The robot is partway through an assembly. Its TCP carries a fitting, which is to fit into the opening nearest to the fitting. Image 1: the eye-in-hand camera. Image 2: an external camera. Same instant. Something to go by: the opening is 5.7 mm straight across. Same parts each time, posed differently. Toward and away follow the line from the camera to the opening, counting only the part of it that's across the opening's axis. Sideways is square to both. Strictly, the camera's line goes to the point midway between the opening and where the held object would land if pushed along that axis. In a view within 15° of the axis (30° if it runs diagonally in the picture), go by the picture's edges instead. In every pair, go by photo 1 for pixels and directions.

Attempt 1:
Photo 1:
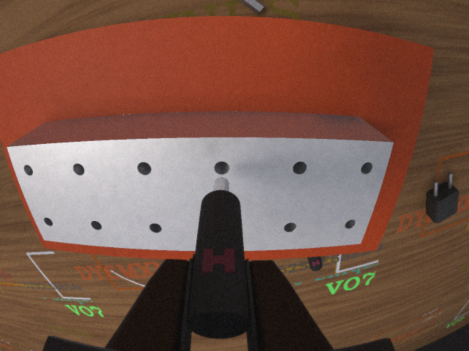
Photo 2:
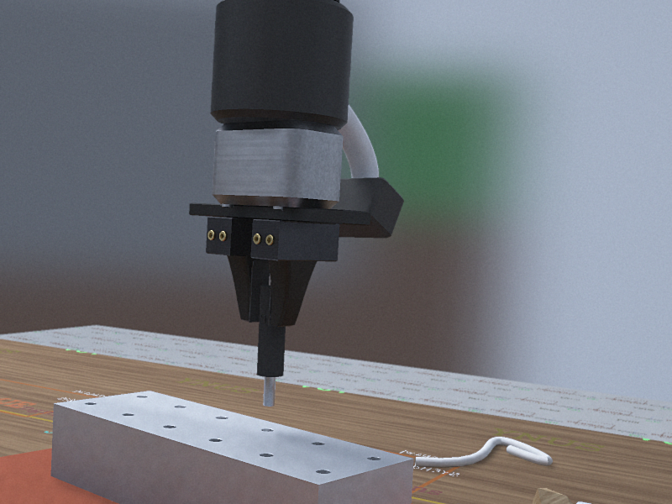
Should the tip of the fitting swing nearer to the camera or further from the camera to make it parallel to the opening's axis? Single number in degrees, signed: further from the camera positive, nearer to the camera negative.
0.2

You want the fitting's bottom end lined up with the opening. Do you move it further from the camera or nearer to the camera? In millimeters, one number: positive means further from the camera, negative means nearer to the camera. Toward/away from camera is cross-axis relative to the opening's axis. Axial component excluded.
0.1
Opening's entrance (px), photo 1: (221, 168)
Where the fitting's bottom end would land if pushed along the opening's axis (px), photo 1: (221, 168)

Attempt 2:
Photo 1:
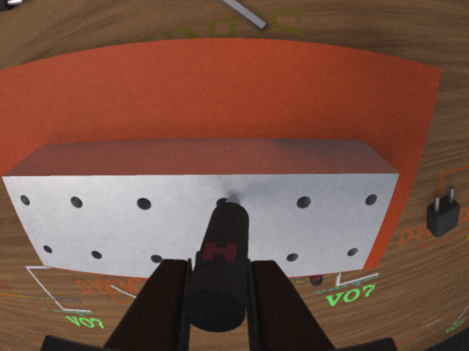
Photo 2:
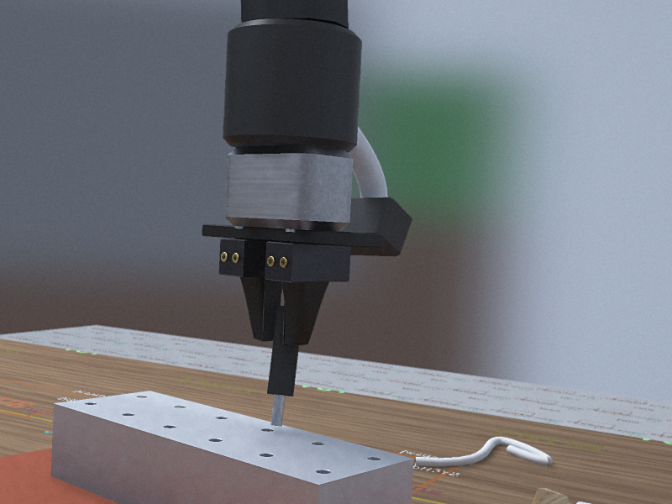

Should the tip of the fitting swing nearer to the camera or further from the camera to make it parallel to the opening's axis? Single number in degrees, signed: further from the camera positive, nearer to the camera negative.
-12.2

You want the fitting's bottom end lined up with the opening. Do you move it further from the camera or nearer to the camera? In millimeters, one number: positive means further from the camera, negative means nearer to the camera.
2.2
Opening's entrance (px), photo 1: (223, 204)
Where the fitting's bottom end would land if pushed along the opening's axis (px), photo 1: (232, 199)

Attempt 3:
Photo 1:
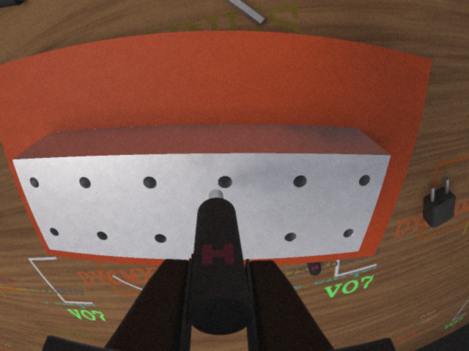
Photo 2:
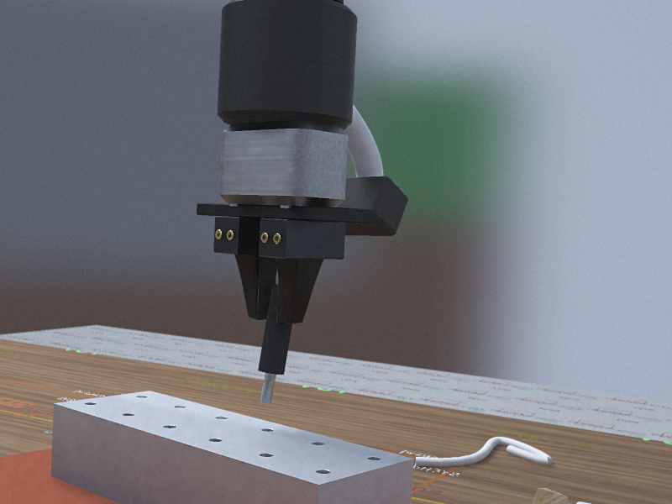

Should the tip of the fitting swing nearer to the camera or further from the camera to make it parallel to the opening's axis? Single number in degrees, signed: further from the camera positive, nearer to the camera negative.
-7.7

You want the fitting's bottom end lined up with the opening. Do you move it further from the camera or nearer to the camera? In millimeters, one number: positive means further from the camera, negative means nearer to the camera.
1.4
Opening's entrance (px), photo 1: (225, 182)
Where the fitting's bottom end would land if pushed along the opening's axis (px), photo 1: (216, 179)

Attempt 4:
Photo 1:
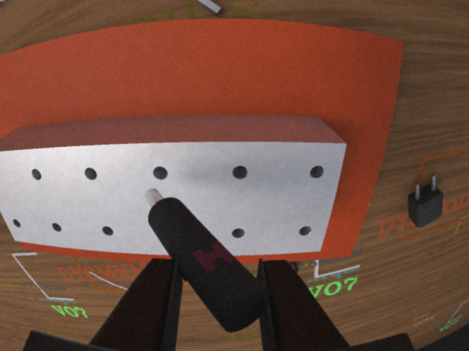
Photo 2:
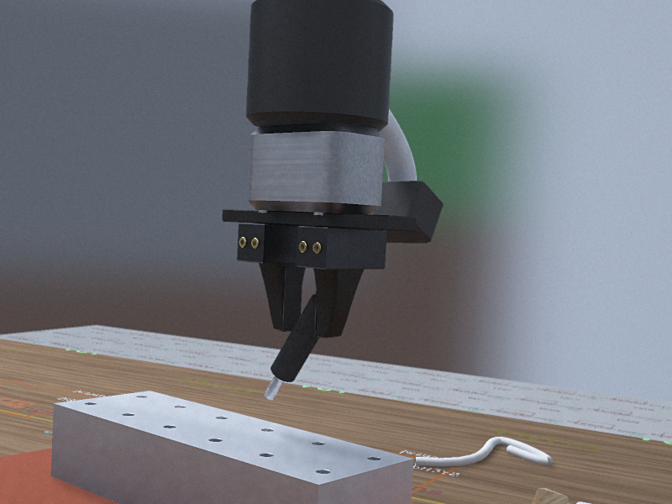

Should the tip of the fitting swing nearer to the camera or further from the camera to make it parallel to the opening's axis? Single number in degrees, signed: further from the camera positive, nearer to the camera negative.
-17.6

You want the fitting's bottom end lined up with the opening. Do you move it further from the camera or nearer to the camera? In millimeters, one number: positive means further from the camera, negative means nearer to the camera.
0.1
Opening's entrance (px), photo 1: (160, 173)
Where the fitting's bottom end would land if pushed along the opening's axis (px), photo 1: (160, 173)
